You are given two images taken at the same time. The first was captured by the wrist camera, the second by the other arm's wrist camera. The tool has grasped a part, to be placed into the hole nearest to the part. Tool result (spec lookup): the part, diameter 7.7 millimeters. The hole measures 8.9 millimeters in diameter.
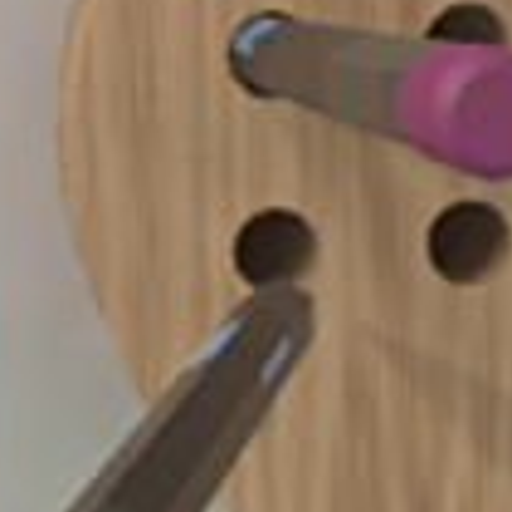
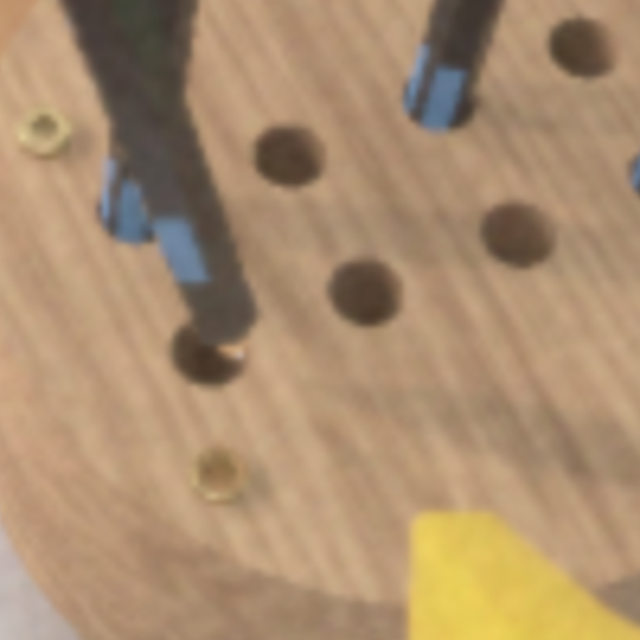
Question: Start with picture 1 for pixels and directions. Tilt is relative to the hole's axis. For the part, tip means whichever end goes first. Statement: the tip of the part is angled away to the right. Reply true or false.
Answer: true
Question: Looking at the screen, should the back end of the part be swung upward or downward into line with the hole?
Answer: upward
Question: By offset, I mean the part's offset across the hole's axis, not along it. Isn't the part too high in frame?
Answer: No
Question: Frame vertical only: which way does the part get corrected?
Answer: Toward the top
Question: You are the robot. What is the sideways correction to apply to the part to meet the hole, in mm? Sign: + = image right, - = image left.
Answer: -1 mm
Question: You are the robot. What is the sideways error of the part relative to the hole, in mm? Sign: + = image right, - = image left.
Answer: +1 mm
